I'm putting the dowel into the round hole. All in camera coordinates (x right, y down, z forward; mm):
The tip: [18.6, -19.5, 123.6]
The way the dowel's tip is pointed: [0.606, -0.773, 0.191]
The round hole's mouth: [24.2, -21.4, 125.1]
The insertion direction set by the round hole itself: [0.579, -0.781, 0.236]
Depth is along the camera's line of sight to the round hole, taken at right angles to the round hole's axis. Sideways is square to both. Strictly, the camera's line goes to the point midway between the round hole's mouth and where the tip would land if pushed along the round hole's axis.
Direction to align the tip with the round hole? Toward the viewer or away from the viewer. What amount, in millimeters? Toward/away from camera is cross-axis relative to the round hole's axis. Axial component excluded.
away, 0.5 mm
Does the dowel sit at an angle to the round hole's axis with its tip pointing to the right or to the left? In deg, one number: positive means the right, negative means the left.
2
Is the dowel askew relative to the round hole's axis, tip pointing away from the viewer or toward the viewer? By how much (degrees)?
toward, 3 degrees
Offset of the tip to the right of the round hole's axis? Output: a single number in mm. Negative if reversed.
-3.3
